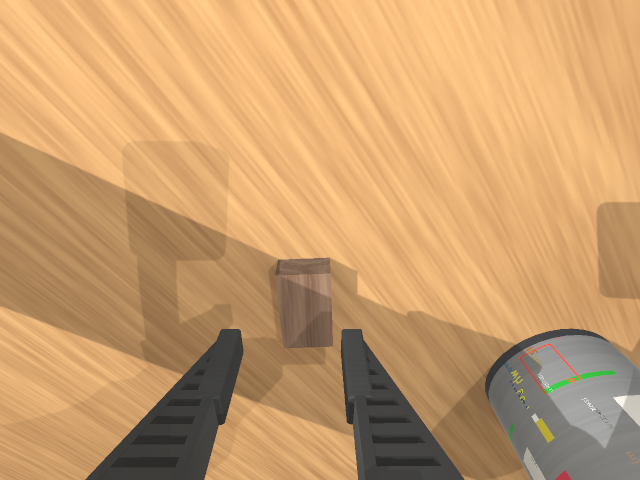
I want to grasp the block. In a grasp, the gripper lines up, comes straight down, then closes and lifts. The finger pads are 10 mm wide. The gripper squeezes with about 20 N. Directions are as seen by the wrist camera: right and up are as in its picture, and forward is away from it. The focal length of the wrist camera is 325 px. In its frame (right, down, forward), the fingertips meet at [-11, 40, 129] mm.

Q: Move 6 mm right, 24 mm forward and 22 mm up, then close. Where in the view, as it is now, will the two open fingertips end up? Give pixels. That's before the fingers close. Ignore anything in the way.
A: [267, 278] and [350, 278]

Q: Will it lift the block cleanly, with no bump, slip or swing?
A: Yes.

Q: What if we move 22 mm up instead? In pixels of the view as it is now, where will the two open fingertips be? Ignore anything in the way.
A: [242, 286] and [341, 286]

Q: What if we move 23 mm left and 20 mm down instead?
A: [183, 391] and [281, 391]
